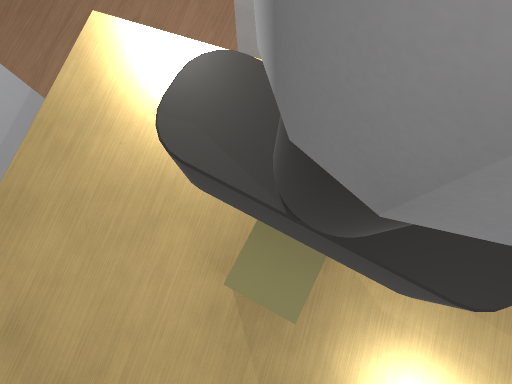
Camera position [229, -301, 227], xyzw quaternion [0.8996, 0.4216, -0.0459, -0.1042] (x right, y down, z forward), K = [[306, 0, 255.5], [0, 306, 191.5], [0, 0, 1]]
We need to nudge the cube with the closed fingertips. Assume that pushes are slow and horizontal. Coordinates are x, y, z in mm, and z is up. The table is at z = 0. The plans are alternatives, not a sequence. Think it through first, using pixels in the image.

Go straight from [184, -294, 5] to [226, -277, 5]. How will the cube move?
Center of mass: [274, 266]
Path: [221, 208] to [277, 237]
Looking along the push, its line passes 19 mm left of the center of mass.
Pushing on the left turns it clockwise.
Answer: It slides, and turns clockwise by about 35° (seen from above).

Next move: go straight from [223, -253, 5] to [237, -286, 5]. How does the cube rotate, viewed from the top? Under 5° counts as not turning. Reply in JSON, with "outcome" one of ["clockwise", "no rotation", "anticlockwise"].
Center of mass: [274, 266]
Path: [299, 213] to [277, 258]
The line of the push goes through the center of mass.
That leaves almost no lever to turn it.
Answer: {"outcome": "no rotation"}

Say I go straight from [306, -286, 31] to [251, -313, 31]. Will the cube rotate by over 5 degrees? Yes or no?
Center of mass: [274, 266]
Path: [358, 350] to [262, 304]
Looking along the push, its line passes 24 mm left of the center of mass.
Pushing on the left turns it clockwise.
Answer: Yes

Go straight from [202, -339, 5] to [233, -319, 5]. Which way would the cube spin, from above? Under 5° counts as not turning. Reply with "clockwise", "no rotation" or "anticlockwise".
Center of mass: [274, 266]
Path: [188, 268] to [237, 285]
Looking along the push, its line passes 20 mm right of the center of mass.
Pushing on the right turns it counterclockwise.
Answer: anticlockwise

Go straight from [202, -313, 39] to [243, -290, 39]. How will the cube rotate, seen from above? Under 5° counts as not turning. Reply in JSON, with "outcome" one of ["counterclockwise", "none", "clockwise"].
Center of mass: [274, 266]
Path: [210, 240] to [283, 269]
The line of the push goes through the center of mass.
That leaves almost no lever to turn it.
Answer: {"outcome": "none"}

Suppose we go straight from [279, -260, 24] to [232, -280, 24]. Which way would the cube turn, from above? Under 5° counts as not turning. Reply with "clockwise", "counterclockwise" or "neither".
Center of mass: [274, 266]
Path: [352, 283] to [281, 245]
Looking along the push, its line passes 14 mm right of the center of mass.
Pushing on the right turns it counterclockwise.
Answer: counterclockwise
